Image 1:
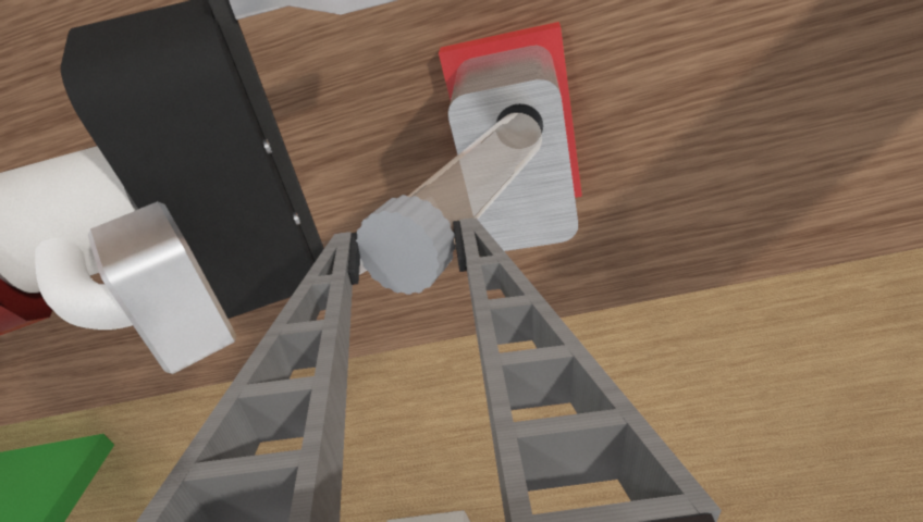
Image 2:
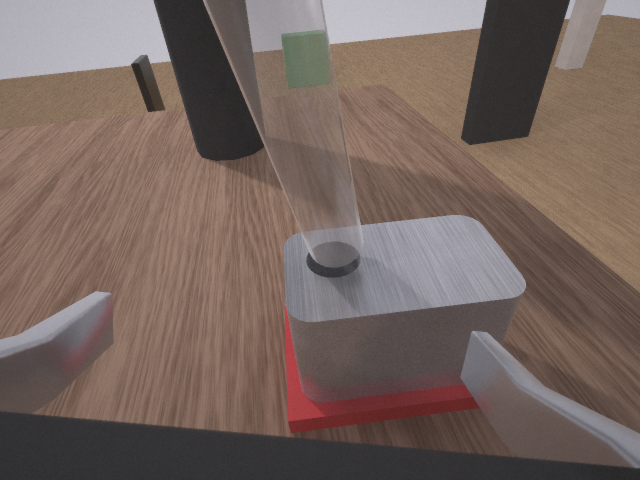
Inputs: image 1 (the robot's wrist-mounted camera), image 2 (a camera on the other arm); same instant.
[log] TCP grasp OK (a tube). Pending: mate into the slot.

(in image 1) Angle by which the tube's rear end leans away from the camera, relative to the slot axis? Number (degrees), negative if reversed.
-8
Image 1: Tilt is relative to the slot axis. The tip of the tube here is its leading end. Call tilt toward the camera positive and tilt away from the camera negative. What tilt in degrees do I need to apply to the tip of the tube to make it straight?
+8°
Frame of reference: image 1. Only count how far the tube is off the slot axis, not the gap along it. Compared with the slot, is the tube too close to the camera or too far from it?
Too far
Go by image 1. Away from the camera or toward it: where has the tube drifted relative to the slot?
Away from it
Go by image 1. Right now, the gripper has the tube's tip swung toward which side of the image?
Right
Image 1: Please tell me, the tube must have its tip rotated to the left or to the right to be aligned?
To the left.
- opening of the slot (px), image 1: [519, 126]
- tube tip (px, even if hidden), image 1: [519, 136]
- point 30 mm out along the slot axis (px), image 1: [520, 157]
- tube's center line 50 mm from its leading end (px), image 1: [476, 176]
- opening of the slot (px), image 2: [333, 258]
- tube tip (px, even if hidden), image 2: [336, 244]
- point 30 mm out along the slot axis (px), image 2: [329, 189]
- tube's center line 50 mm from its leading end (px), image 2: [305, 140]
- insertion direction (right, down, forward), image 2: [0.06, 0.78, 0.62]
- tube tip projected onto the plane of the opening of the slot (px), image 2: [336, 258]
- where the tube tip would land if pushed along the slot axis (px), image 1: [519, 129]
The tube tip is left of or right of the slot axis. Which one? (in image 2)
right
